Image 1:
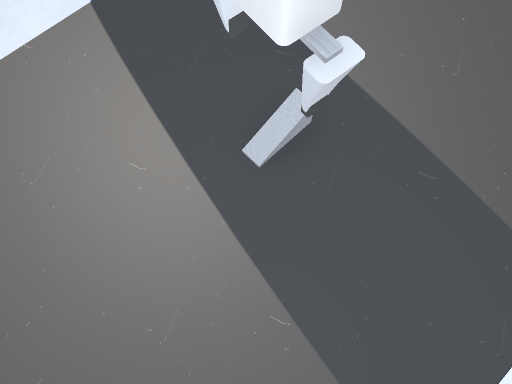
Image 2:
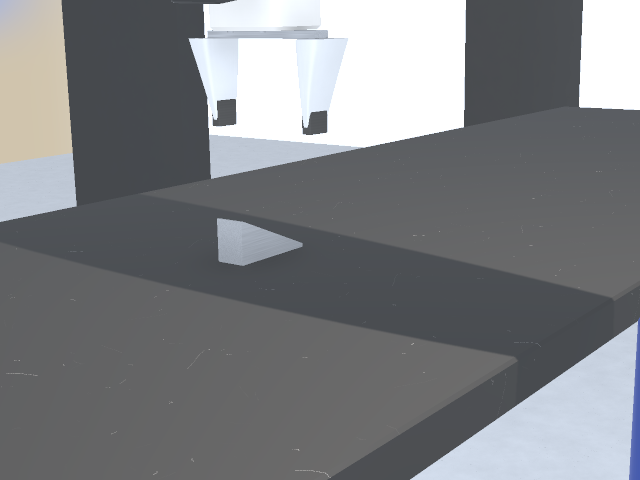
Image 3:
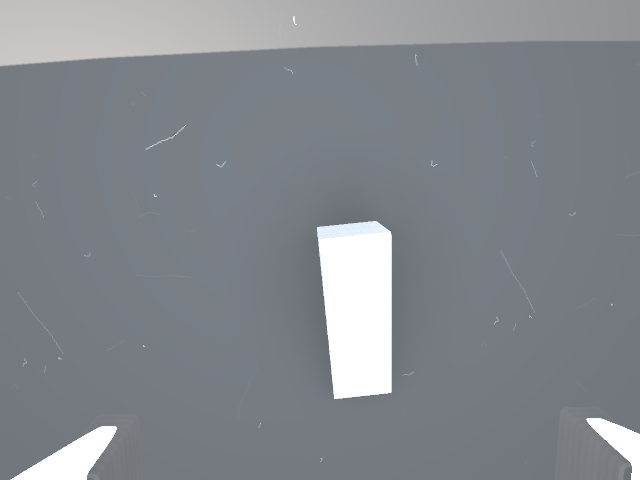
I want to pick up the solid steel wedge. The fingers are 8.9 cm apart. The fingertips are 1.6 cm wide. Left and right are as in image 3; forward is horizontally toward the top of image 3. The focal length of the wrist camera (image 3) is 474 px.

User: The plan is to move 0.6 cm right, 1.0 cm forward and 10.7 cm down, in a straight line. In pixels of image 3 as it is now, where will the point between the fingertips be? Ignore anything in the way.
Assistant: (342, 284)

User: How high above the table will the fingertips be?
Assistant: -0.7 cm

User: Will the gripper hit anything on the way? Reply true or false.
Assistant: true

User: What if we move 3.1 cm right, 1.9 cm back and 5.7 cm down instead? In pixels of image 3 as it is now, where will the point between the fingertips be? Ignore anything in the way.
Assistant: (426, 402)

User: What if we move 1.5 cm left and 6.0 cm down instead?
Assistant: (290, 346)

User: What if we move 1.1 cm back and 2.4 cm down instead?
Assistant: (342, 438)

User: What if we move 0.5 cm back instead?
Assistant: (351, 473)
